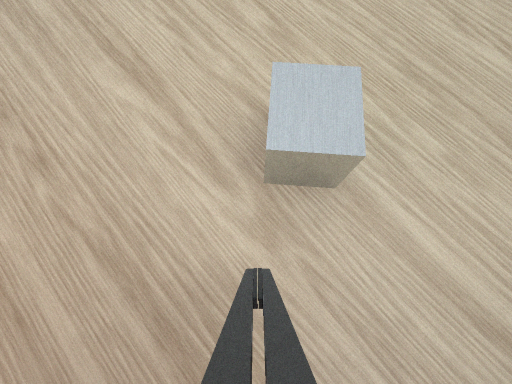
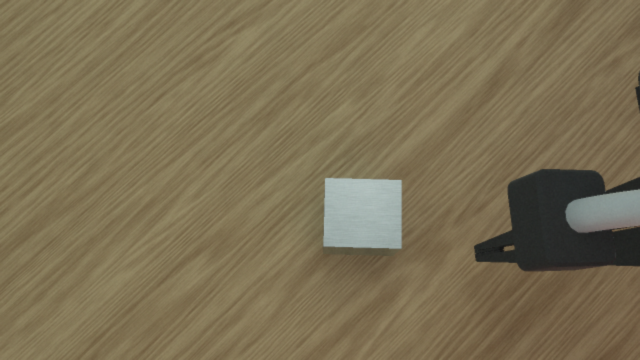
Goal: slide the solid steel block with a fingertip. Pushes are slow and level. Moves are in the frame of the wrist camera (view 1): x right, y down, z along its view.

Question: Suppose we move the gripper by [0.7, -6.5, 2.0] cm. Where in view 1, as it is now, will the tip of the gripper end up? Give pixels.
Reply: [271, 136]

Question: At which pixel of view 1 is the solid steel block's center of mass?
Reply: [306, 131]

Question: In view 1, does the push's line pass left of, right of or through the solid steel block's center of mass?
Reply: Left of it

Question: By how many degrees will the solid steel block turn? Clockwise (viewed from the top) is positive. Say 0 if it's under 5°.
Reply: 22

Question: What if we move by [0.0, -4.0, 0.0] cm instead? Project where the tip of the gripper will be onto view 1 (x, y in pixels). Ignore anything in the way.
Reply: [257, 183]

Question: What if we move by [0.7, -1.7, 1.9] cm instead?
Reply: [269, 227]

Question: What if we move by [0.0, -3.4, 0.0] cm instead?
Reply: [257, 196]

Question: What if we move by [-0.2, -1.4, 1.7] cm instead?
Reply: [253, 234]

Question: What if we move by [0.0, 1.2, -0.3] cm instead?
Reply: [257, 301]
